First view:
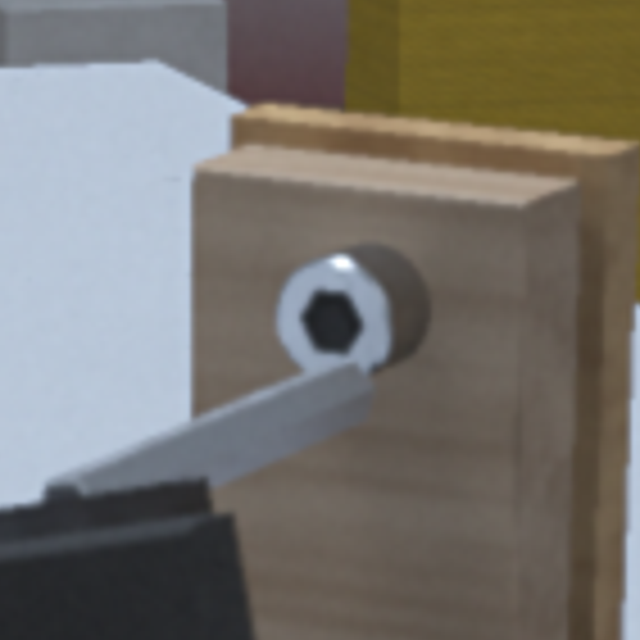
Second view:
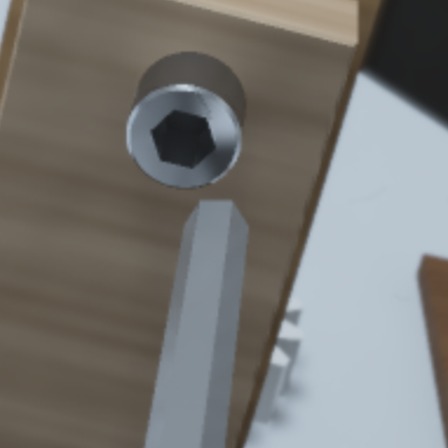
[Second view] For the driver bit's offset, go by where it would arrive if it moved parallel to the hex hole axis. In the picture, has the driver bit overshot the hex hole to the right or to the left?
It has overshot to the right.

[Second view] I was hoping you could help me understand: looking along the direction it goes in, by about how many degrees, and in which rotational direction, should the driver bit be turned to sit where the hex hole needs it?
15° clockwise

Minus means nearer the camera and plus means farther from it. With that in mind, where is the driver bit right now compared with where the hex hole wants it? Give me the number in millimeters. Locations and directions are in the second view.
+4.7 mm

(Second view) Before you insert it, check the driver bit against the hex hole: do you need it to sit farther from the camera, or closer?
Closer

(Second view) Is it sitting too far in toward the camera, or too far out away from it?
Too far out away from it
